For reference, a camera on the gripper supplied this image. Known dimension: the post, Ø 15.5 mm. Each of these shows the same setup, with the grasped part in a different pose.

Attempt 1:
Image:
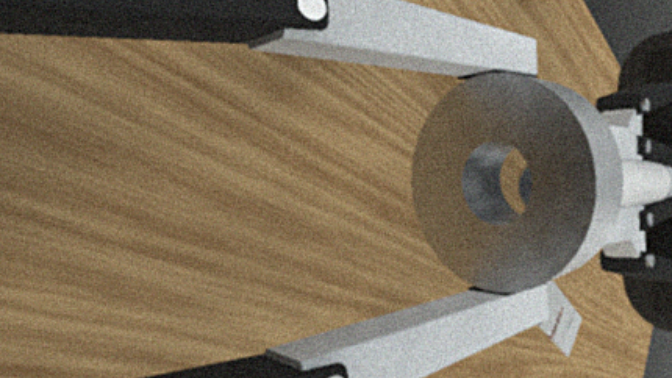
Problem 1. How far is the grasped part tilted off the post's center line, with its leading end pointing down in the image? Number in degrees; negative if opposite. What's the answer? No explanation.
-2
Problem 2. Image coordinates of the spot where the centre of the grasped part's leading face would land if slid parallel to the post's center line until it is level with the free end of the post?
(535, 179)

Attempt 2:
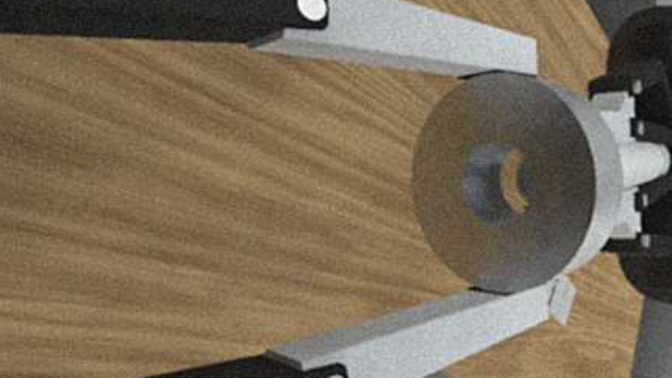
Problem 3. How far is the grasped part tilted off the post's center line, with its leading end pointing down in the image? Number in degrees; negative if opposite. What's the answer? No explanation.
2
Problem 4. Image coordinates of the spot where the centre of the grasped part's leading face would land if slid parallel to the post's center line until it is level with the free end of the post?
(537, 178)

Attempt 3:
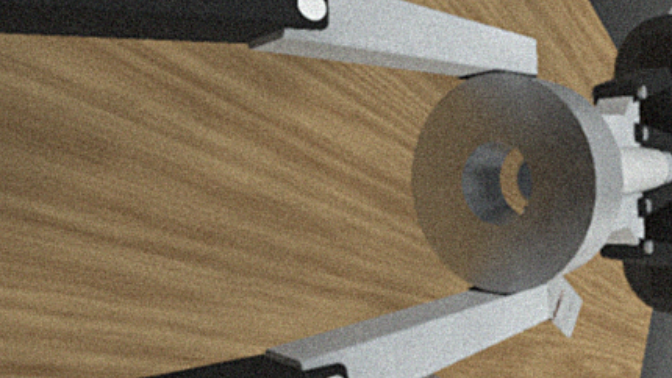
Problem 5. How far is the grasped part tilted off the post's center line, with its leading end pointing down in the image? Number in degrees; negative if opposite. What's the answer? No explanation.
0
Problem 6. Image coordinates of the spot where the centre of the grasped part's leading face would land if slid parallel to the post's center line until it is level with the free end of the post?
(536, 179)

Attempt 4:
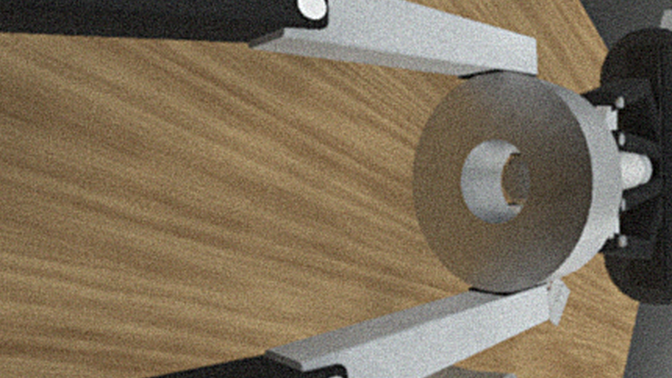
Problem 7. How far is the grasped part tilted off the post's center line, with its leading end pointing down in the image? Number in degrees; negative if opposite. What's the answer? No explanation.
3
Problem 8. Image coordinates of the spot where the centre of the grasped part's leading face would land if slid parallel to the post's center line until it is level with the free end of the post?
(565, 177)

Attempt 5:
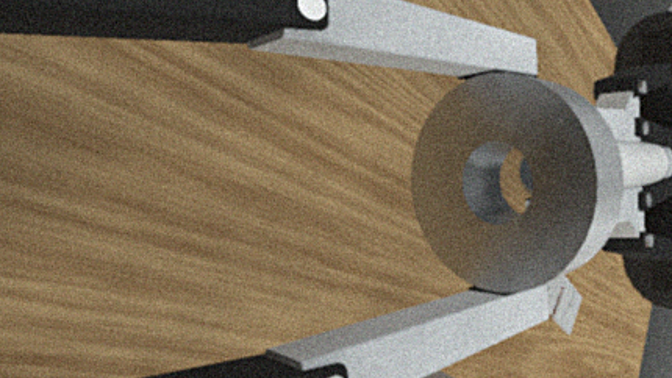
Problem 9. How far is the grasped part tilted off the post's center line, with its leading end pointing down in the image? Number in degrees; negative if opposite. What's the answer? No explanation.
0
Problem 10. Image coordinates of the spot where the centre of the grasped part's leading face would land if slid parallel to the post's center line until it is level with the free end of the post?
(539, 178)

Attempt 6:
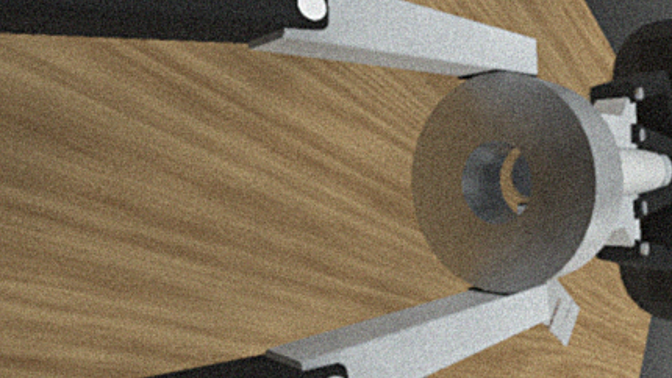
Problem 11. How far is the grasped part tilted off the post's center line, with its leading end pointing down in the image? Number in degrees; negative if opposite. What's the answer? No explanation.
0
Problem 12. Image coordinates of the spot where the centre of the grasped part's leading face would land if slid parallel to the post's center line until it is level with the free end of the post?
(533, 180)

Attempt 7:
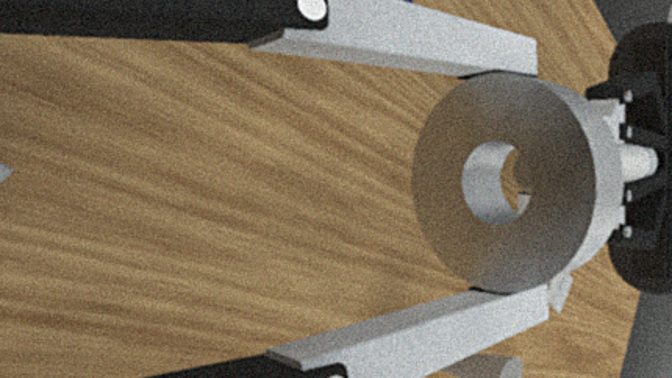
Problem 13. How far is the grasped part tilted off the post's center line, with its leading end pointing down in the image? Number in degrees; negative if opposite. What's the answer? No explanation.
0
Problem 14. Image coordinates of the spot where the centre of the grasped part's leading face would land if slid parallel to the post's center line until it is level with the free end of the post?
(575, 174)

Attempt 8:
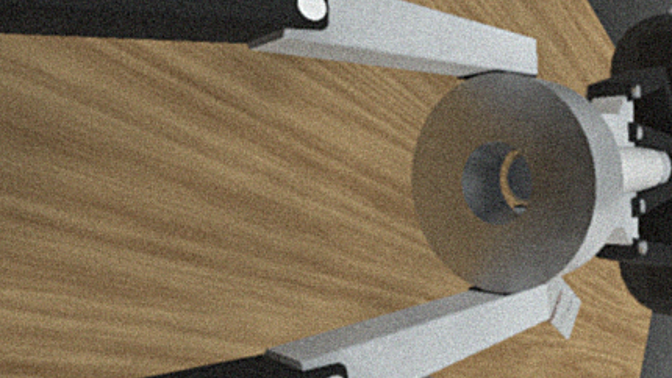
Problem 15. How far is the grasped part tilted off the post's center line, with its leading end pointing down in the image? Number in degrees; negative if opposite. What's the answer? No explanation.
0
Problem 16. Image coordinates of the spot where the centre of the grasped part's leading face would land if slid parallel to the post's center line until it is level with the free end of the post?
(532, 179)
